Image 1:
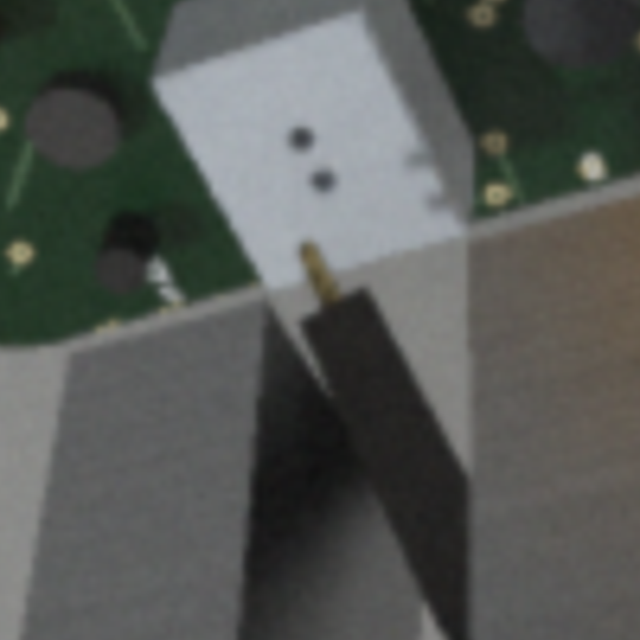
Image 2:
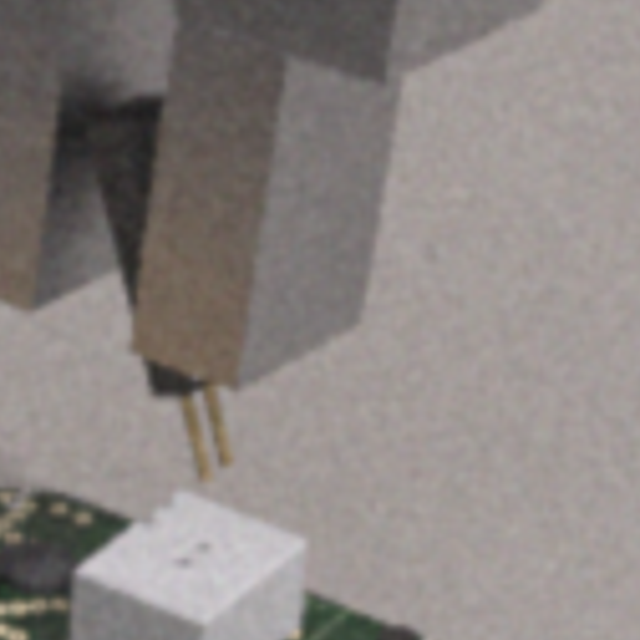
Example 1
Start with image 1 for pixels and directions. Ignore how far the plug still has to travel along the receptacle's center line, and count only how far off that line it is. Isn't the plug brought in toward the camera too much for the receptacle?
No
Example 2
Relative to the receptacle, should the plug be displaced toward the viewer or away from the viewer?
Toward the viewer
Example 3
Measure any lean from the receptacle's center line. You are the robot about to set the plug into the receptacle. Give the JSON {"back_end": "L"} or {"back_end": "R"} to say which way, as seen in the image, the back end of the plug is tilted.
{"back_end": "R"}
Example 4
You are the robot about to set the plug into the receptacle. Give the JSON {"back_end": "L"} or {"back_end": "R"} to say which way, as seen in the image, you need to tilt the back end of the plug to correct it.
{"back_end": "L"}
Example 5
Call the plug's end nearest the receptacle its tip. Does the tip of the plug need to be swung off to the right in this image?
Yes.
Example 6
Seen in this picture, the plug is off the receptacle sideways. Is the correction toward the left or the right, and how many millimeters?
Toward the left, 1 mm
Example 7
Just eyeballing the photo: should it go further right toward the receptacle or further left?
It should go further left.
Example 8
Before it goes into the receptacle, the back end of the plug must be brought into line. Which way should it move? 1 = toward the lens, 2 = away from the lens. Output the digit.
2
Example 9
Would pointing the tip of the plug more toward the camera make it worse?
No
